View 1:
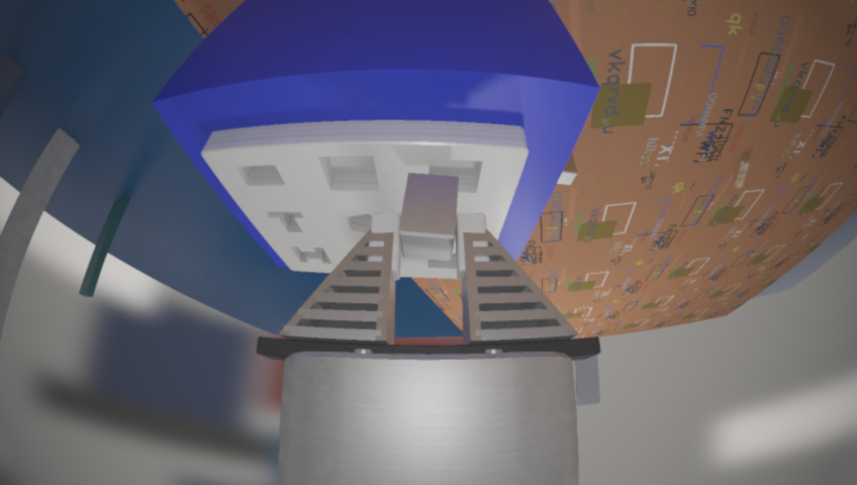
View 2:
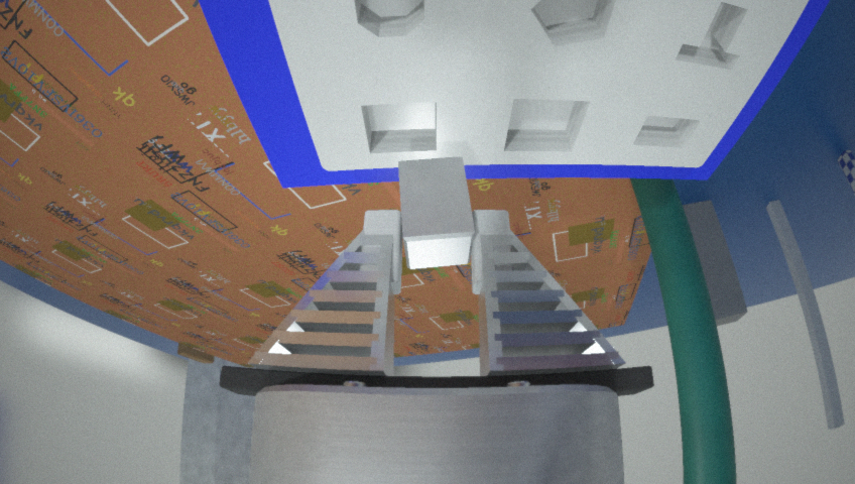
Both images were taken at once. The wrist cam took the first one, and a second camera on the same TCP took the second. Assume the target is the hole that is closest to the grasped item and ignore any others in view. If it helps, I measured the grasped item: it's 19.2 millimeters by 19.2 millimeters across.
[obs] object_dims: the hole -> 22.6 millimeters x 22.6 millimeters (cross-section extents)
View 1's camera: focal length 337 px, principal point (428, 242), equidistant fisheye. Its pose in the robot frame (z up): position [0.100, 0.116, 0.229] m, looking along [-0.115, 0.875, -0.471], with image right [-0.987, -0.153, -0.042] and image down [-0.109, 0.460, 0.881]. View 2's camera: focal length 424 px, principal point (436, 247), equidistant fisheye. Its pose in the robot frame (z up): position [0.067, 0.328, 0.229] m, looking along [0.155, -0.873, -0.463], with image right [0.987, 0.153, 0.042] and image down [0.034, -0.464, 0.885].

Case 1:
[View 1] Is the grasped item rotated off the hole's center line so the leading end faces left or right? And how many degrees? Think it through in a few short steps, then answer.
Leading end at (433, 188)
20 mm back along its center line: (428, 230)
If it were straight, that would be at (431, 231)
The difference has a component of 2.9 px left
At about 2.7 px/mm, that's 2.9 / 2.7 = 1.1 mm
Its rear end leans asin(1.1 / 20) = 3° that way, so its leading end points right
=> right, 3°

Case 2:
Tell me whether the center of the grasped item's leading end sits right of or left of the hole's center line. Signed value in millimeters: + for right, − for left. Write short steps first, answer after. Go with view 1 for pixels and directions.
Leading end at (433, 188), hole at (454, 176)
Gap along the axis ≈ 13.0 mm
Pushed straight in, it lands at (434, 163)
Its miss has a component of 20.0 px left
Scale that way ≈ 2.3 px/mm
Offset = 20.0 / 2.3 = 8.7 mm
=> -8.7

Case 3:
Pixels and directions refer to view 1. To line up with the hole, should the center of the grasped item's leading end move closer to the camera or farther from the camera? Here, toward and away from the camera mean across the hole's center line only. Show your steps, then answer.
View 1: leading end at (433, 188), hole at (454, 176)
View 2: leading end at (430, 175), hole at (400, 129)
Let g be the gap along the axis, d the offset away from view 1's camera, and s the offset to the right in view 1
s ≈ -8.7 mm
In view 1 it looks 4.5 mm out along the axis: 0.77 g + 0.63 d + 0.02 s = 4.5
In view 2 it looks 14.7 mm out along the axis: 0.72 g - 0.69 d + 0.07 s = 14.7
Solving: g = 13.1 mm, d = -8.6 mm
=> farther

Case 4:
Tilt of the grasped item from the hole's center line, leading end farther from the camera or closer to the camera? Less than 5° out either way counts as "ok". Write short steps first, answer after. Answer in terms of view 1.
If it were straight, the grasped item would be seen about 53° from end-on
It's seen about 52° from end-on
Its rear end leans 53 - 52 = 1° closer to the camera, so its leading end points farther from the camera
=> ok

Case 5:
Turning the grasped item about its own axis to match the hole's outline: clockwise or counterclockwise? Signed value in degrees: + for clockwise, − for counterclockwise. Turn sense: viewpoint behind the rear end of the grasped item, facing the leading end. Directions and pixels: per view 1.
0

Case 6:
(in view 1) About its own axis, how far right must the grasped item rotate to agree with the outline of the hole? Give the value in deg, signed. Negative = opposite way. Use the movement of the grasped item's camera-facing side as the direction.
0

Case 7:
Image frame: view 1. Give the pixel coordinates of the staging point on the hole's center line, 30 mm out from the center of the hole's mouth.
(454, 235)

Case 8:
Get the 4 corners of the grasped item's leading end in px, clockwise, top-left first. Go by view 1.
(411, 172), (456, 176), (453, 202), (412, 198)

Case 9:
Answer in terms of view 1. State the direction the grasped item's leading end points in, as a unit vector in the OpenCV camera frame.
[0.10, -0.87, 0.47]

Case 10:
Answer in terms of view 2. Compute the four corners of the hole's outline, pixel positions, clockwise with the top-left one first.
(360, 105), (436, 102), (436, 150), (370, 153)

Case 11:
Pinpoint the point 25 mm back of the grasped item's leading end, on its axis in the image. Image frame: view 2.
(438, 245)

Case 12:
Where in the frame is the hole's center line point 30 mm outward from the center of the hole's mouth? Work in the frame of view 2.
(400, 207)

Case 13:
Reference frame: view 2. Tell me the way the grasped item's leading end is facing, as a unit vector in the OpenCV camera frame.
[-0.10, -0.88, 0.46]

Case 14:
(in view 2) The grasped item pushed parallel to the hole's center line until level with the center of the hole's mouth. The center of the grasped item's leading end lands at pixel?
(429, 145)
